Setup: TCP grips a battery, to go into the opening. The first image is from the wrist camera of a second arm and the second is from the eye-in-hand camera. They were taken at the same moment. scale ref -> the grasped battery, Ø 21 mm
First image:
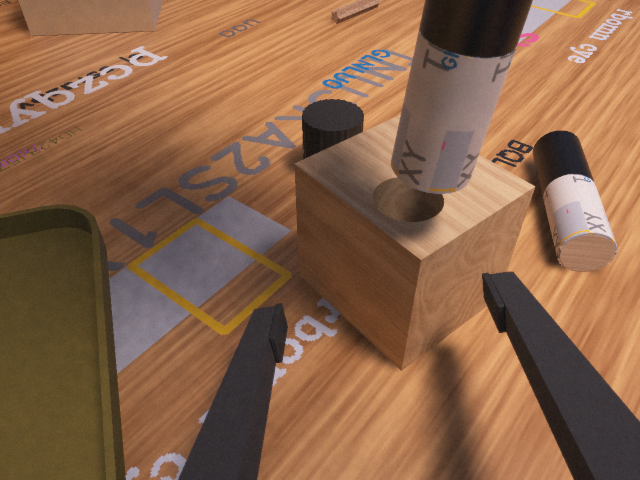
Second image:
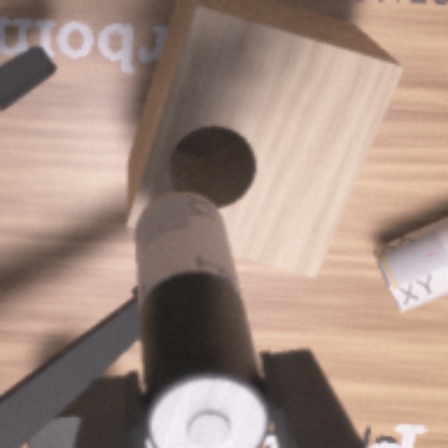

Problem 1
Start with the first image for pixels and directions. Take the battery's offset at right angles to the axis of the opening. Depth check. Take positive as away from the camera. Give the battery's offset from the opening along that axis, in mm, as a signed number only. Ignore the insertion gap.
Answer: -11

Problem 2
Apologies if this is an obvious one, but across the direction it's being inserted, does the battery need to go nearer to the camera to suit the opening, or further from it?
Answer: further

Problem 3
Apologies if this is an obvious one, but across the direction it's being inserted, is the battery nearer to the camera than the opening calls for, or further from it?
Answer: nearer

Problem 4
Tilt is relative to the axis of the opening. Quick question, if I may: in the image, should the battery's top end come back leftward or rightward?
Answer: It should come back 5° leftward.

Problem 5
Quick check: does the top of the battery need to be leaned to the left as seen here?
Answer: Yes.

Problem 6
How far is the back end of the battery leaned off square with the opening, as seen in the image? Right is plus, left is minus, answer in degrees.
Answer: 5°

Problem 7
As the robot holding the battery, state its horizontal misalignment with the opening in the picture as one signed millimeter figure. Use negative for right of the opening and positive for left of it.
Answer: -5 mm

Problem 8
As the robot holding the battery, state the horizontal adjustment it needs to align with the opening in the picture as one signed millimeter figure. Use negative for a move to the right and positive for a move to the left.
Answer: +5 mm
